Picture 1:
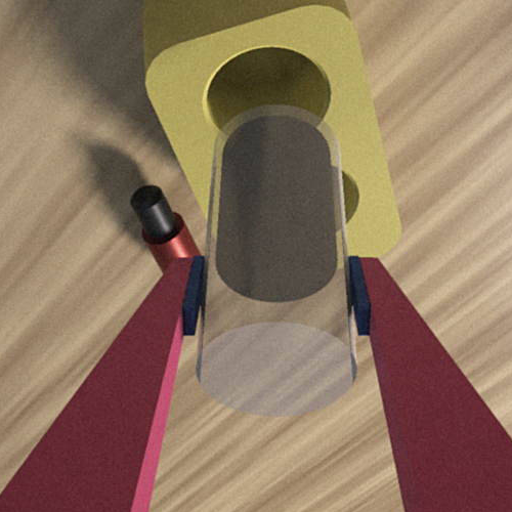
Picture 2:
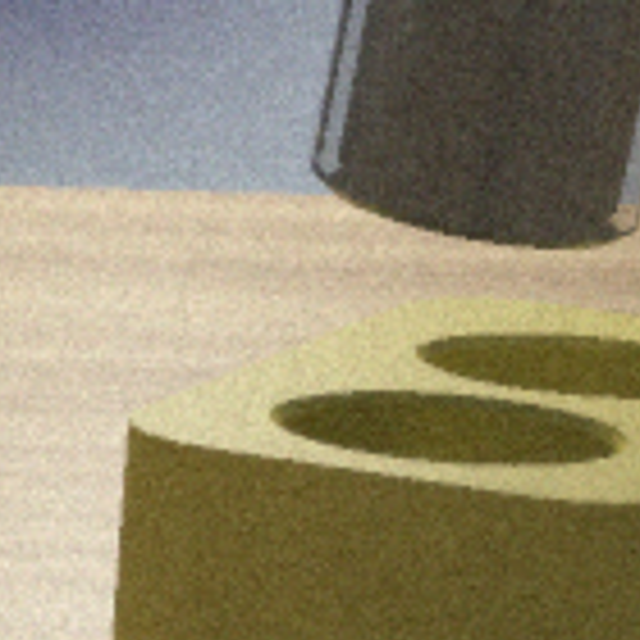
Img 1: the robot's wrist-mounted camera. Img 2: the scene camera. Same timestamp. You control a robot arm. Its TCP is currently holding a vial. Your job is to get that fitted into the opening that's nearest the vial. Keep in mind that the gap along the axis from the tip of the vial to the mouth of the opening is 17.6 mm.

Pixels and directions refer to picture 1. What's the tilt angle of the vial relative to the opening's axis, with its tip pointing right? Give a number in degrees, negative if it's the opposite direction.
7

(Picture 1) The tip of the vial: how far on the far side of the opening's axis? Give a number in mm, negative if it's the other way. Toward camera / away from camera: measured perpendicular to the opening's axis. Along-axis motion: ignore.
0.0

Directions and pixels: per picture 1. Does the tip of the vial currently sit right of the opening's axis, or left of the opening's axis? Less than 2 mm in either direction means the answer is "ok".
ok

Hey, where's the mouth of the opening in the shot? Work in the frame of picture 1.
(267,100)

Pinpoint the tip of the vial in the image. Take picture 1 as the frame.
(276,152)

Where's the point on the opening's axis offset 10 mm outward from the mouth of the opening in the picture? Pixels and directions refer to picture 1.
(272,129)

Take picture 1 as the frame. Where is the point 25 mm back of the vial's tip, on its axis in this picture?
(276,240)

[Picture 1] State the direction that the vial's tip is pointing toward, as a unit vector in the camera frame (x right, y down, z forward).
[0.00, -0.71, 0.71]

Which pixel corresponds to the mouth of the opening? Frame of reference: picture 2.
(448,427)

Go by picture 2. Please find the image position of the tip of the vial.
(472,206)

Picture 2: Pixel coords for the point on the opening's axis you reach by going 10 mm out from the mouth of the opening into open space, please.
(461,301)

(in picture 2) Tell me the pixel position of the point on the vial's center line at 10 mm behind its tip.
(498,79)

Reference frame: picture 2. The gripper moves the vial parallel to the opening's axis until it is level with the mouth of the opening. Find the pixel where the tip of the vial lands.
(451,427)

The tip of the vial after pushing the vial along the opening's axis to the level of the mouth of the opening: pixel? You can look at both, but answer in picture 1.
(266,100)

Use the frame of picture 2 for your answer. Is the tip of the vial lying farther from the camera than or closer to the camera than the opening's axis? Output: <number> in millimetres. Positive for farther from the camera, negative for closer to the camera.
-0.1

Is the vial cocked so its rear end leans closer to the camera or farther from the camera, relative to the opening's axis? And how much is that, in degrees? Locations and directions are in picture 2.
4° closer
